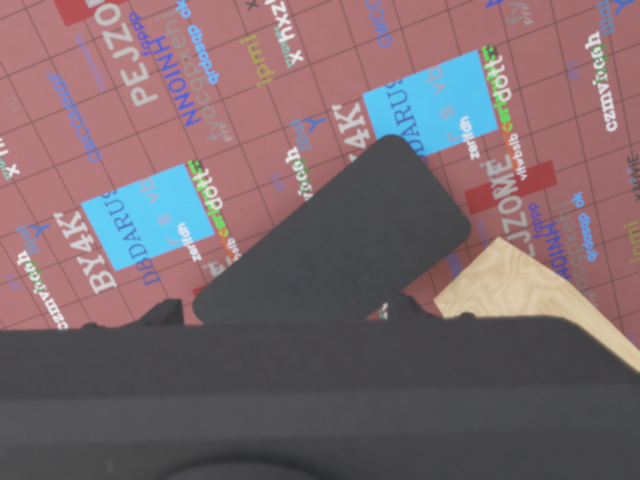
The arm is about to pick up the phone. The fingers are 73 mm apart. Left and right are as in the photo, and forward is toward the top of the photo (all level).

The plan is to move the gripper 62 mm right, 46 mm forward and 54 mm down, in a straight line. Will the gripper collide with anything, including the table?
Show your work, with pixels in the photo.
Path of the gripper's tip: (285, 321) to (428, 176)
Height above the table: 80 mm to 25 mm
Nothing is in the way.
Answer: No.

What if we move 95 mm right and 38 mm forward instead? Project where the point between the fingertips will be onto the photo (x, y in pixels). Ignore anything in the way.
(560, 217)

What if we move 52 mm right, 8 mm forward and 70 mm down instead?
(397, 247)

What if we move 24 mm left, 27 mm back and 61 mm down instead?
(247, 319)

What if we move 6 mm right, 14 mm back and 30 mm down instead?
(304, 320)

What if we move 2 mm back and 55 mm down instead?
(293, 275)

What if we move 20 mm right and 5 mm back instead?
(341, 332)

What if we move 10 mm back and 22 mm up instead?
(282, 379)

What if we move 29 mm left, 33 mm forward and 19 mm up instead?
(184, 247)
